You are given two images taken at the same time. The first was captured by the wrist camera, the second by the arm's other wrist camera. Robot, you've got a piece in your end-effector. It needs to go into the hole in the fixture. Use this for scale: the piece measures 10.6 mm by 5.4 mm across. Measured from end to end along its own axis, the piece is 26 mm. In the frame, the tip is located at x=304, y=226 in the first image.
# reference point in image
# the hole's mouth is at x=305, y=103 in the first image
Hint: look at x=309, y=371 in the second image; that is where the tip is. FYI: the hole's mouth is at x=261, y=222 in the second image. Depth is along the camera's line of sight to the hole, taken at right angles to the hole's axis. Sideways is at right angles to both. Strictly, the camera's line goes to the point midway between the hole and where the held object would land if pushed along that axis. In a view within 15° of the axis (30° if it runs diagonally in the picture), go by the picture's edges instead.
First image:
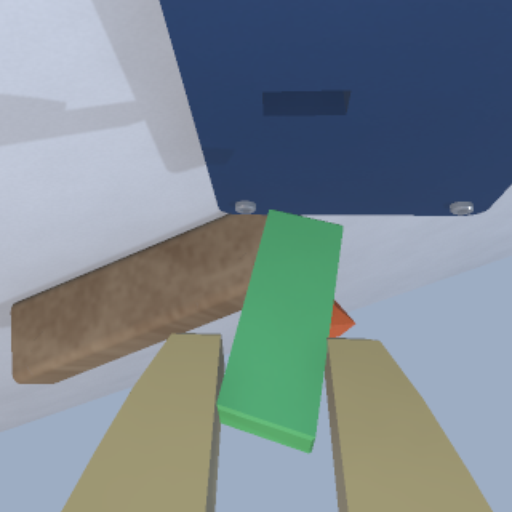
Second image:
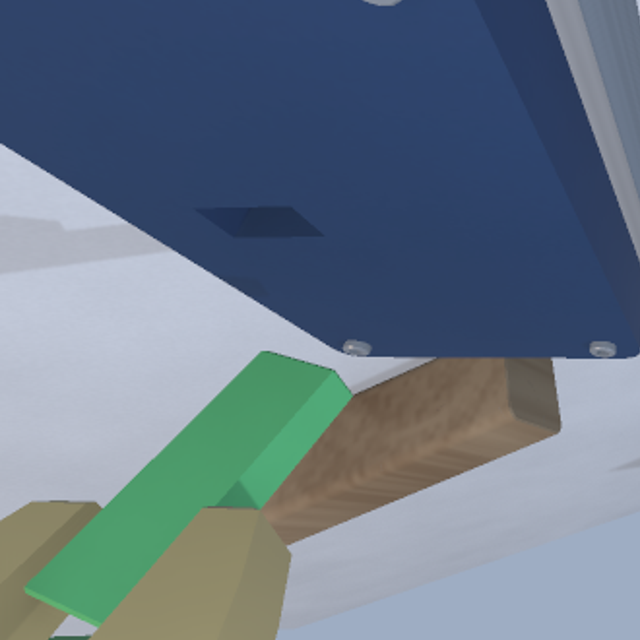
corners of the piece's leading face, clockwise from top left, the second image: x=264, y=348, x=335, y=368, x=354, y=394, x=286, y=374
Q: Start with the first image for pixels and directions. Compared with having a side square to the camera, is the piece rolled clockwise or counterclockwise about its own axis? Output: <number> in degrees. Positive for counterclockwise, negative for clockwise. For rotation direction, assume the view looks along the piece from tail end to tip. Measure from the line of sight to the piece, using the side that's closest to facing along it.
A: 3
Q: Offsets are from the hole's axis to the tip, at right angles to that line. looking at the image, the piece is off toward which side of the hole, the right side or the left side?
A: the left side
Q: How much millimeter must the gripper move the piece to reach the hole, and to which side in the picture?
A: 1 mm to the right
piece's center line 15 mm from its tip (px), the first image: x=284, y=328
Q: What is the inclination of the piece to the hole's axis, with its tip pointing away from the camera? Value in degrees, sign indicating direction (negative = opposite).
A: 16
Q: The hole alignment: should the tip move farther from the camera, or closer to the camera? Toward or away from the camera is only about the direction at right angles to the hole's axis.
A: closer
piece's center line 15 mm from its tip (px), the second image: x=197, y=495
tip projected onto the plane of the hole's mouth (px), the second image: x=344, y=288
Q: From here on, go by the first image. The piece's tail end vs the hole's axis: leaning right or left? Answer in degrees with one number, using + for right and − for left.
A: -12
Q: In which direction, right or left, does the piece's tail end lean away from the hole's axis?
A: left
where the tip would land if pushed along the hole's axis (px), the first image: x=301, y=158
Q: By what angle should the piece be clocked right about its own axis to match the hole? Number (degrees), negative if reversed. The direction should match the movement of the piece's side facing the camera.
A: -1
